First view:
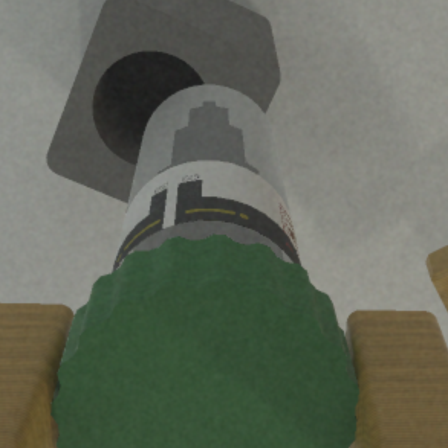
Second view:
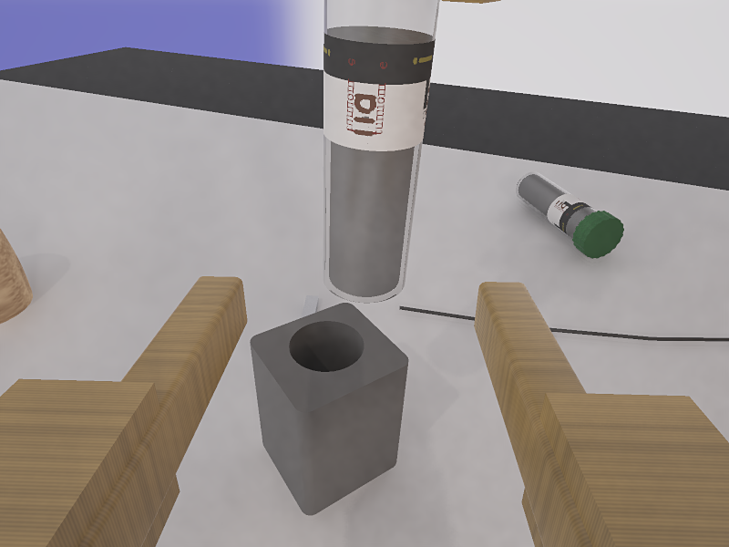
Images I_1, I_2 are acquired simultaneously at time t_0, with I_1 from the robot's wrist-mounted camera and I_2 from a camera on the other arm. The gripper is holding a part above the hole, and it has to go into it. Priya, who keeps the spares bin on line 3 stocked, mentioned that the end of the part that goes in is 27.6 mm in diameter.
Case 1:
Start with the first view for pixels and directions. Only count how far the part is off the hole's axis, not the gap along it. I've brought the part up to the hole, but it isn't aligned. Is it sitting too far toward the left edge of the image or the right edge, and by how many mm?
The right edge, 14 mm

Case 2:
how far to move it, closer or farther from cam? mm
farther, 4 mm

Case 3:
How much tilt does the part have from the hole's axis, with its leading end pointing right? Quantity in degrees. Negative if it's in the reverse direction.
-1

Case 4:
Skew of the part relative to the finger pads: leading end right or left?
left

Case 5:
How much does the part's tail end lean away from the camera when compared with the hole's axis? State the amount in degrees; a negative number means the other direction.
0
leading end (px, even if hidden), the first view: (208, 149)
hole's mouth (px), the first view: (152, 111)
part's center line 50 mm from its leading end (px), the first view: (208, 243)
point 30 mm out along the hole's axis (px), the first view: (141, 148)
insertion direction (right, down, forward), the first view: [0.01, -0.44, 0.90]
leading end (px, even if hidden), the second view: (363, 280)
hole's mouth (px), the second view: (326, 344)
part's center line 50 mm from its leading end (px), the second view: (373, 132)
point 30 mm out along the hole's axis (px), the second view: (326, 281)
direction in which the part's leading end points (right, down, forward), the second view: [-0.05, 0.83, 0.56]
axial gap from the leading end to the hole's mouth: 35 mm
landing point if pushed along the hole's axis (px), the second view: (360, 357)
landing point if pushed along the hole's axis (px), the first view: (212, 105)
